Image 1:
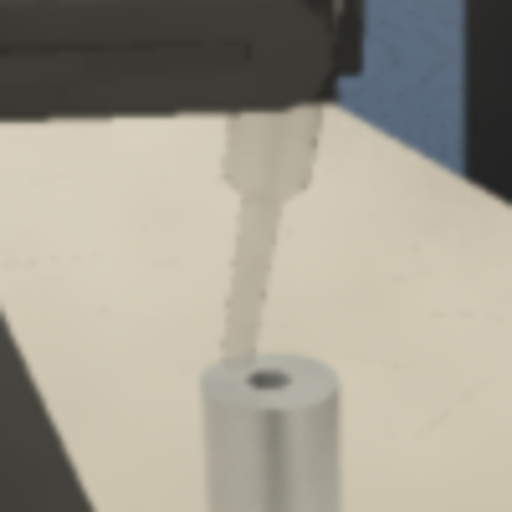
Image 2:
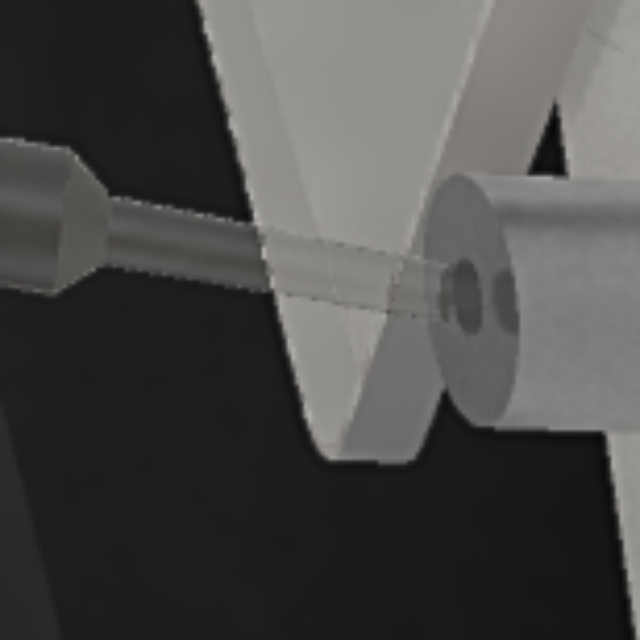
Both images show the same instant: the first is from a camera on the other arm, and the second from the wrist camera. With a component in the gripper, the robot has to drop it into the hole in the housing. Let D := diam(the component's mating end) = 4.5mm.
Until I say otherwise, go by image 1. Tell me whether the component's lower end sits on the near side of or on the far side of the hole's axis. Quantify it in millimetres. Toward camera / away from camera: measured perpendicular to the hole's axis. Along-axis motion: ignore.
Near side, 1.3 mm
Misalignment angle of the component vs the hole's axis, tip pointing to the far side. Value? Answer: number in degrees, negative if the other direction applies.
6.3
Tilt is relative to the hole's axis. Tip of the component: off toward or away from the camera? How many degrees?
Away, 6.3°
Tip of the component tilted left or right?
Left
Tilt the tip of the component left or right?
Right
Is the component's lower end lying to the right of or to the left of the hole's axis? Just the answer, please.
Left
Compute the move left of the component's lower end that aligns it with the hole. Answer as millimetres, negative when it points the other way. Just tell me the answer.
-3.6
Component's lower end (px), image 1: (236,363)
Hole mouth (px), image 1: (268,380)
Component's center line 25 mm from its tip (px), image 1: (266,169)
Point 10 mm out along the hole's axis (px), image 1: (265,301)
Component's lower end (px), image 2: (446,293)
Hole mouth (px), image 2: (467,297)
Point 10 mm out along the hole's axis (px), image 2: (314,292)
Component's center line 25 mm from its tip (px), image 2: (52,220)
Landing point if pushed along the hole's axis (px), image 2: (490,294)
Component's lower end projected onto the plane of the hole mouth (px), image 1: (237,385)
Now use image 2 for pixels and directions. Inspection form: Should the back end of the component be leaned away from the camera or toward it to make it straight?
The back end should be leaned 7.4° toward the camera.
